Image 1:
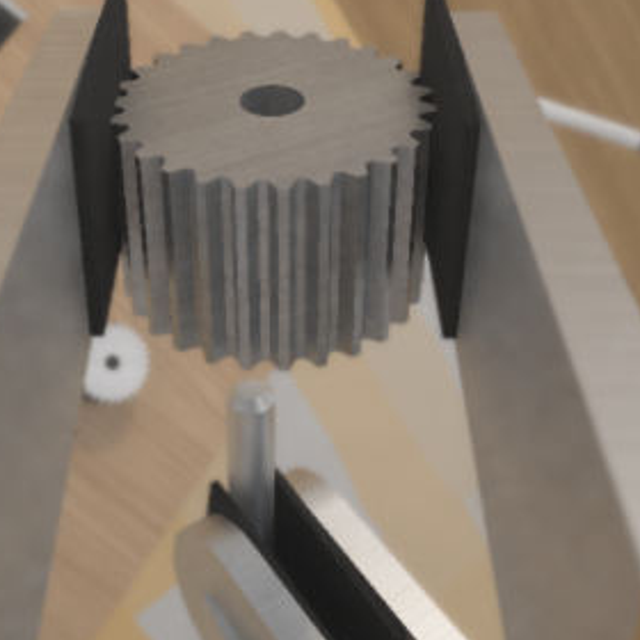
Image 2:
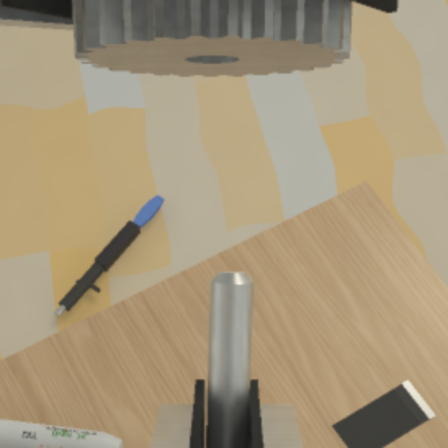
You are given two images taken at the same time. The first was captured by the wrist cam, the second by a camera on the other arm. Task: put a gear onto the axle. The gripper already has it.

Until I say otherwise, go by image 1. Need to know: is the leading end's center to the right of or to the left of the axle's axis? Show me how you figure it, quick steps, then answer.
Leading end at (273, 270), axle at (250, 389)
Gap along the axis ≈ 24.2 mm
Pushed straight on, it lands at (272, 443)
Its miss has a component of 22.0 px to the right
Scale that way ≈ 8.55 px/mm
Offset = 22.0 / 8.55 = 2.6 mm
Answer: Right

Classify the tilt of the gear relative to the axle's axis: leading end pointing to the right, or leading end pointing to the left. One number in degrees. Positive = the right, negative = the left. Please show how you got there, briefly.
Leading end at (273, 270)
20 mm back along its center line: (272, 100)
If it were straight, that would be at (275, 99)
The difference has a component of 3.0 px to the left
At about 10.54 px/mm, that's 3.0 / 10.54 = 0.3 mm
Its back end leans asin(0.3 / 20) = 1° that way, so its leading end points to the right
Answer: +1

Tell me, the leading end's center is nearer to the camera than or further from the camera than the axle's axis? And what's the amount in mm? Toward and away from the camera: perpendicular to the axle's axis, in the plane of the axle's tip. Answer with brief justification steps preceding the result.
Image 1: leading end at (273, 270), axle at (250, 389)
Image 2: leading end at (212, 59), axle at (232, 272)
Let g be the gap along the axis, d the offset away from image 1's camera, and s the offset to the right in image 1
s ≈ 2.6 mm
In image 1 it looks 12.0 mm out along the axis: 0.75 g + 0.67 d - 0.01 s = 12.0
In image 2 it looks 23.4 mm out along the axis: 1.0 g + 0.07 d - 0.05 s = 23.4
Solving: g = 24.2 mm, d = -9.1 mm
Answer: 9.1 mm nearer
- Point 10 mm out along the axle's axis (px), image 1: (250, 323)
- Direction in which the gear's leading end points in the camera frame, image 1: [0.01, 0.86, 0.51]
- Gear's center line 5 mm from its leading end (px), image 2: (212, 10)
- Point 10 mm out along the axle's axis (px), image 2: (234, 192)
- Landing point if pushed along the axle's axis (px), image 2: (207, 278)

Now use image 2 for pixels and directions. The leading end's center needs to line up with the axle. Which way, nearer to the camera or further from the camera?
Further

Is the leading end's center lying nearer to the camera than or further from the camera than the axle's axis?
Nearer
